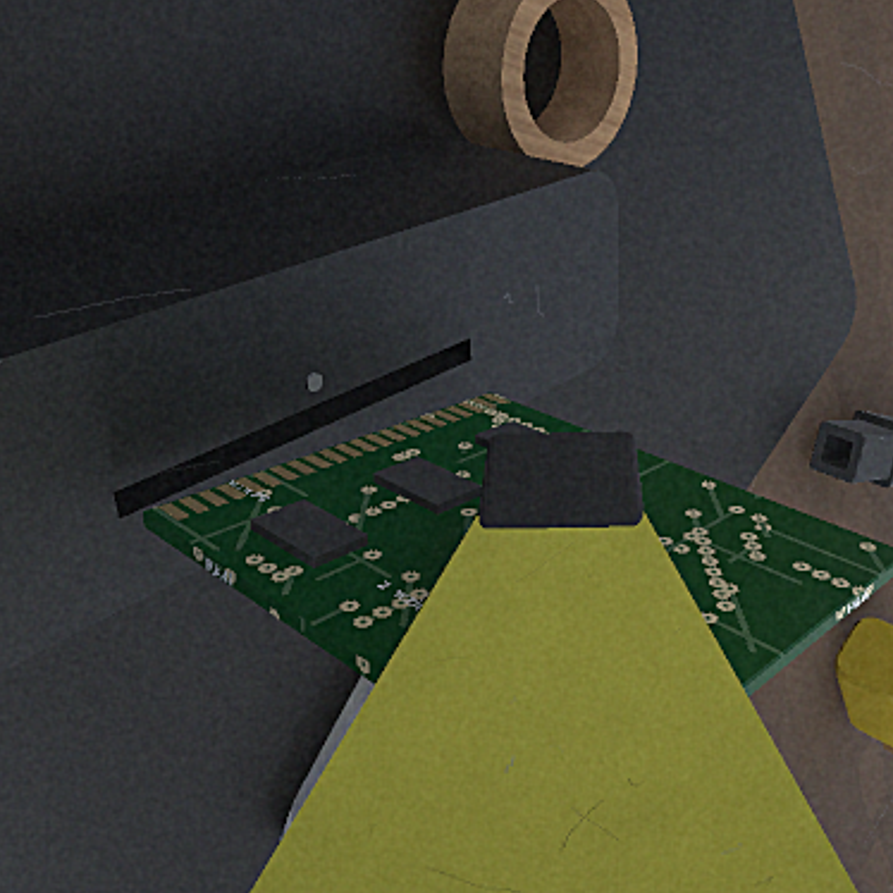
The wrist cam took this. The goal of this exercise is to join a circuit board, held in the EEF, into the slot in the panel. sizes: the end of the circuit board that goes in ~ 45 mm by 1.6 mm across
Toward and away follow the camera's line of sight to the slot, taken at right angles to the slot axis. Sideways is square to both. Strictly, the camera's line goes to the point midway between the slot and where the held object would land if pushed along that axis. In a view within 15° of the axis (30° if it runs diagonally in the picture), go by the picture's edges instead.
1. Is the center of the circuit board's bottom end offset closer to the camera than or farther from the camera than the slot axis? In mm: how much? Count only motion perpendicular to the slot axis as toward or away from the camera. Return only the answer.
farther, 1.4 mm
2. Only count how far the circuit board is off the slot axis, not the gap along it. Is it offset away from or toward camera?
Away
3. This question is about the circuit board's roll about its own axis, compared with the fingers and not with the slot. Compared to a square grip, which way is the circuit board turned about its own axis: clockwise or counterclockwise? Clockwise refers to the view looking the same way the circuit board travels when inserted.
clockwise
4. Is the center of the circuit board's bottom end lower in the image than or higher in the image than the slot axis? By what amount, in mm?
lower, 2.0 mm
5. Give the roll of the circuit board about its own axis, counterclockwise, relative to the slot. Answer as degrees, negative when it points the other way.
-6.5
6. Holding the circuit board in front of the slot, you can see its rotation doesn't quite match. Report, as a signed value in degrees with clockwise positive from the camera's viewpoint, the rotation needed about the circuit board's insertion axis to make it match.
-6.5 degrees
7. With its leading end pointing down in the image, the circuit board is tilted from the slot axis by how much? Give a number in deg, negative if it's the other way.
0.8
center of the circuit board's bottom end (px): (340, 449)
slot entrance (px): (317, 416)
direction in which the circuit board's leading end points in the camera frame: [-0.76, -0.23, 0.61]
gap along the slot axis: 4.1 mm
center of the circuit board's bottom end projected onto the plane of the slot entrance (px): (316, 437)
